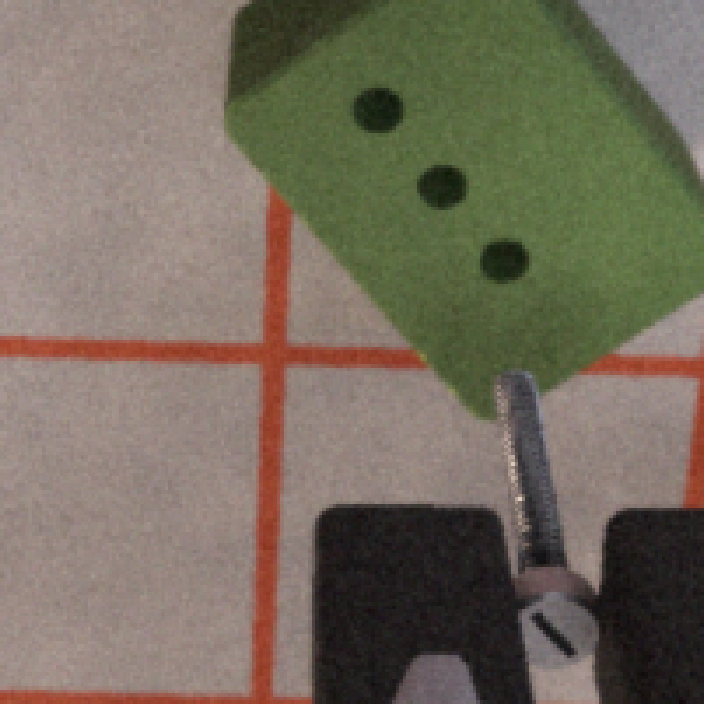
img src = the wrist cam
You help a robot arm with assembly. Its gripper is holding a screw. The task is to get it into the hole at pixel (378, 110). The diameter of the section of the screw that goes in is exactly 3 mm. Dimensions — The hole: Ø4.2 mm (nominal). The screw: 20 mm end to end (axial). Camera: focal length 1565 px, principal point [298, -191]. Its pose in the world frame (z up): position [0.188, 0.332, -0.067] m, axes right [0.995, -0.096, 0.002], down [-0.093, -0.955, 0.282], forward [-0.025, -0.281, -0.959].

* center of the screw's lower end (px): [514, 386]
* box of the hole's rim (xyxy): [352, 86, 404, 133]
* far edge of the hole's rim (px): [382, 133]
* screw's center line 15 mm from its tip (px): [542, 564]
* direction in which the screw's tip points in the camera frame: [0.02, -0.35, 0.94]
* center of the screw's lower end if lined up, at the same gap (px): [396, 277]
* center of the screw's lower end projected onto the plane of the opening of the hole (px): [475, 203]
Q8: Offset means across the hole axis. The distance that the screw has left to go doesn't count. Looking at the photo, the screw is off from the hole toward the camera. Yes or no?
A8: No
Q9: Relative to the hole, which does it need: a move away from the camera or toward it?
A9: toward
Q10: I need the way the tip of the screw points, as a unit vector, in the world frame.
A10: [0.03, 0.07, -1.00]
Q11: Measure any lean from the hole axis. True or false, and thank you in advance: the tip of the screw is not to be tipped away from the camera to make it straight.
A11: False
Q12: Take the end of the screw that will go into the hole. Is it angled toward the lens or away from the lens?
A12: Toward the lens
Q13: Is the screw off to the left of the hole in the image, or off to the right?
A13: It's off to the right.
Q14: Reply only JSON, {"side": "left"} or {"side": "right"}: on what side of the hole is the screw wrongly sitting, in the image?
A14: {"side": "right"}
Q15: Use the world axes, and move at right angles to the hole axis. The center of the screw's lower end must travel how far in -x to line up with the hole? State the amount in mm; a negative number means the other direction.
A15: +7.3
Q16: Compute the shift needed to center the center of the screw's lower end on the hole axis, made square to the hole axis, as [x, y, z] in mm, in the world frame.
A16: [-7.3, 9.2, 0.0]
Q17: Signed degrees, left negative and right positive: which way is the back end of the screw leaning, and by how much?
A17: -2°
